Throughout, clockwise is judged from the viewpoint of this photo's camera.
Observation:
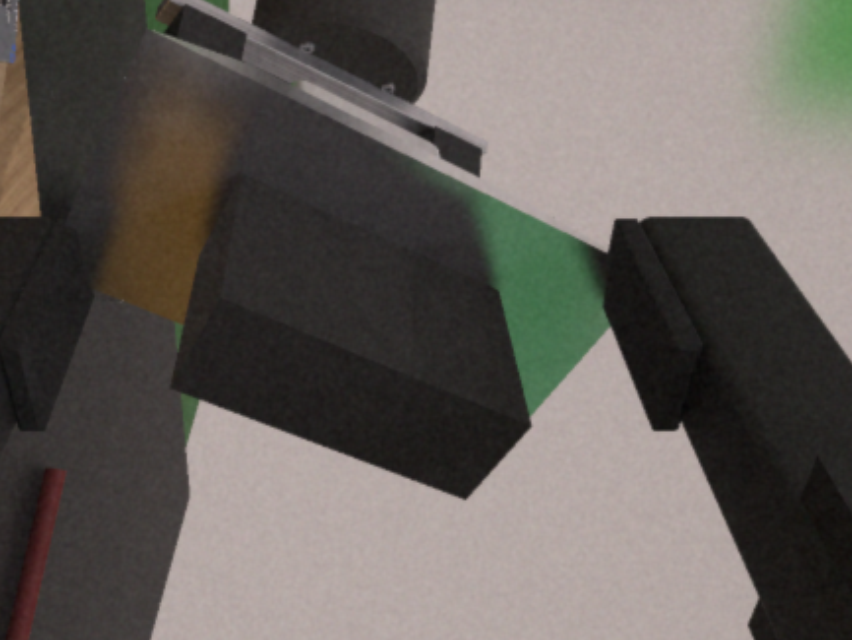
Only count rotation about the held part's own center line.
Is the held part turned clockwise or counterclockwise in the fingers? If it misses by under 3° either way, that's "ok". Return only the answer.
clockwise

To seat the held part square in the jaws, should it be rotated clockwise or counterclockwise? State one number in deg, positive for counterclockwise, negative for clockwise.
28
